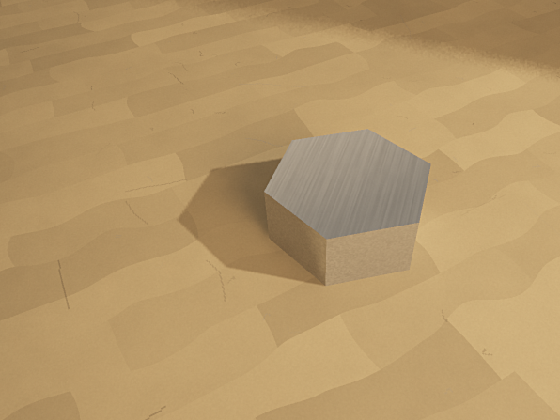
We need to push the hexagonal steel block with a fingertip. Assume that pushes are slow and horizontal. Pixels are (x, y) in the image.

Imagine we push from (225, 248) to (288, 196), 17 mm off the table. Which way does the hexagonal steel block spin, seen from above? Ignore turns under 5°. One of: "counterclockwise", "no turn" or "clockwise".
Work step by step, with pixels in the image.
In the image, it goes mostly right.
The center of mass is at (348, 202). Projected to the push's height, it's at (348, 190).
The push's line passes above the center of mass.
Pushing right, above the center of mass, turns it clockwise.
Answer: clockwise
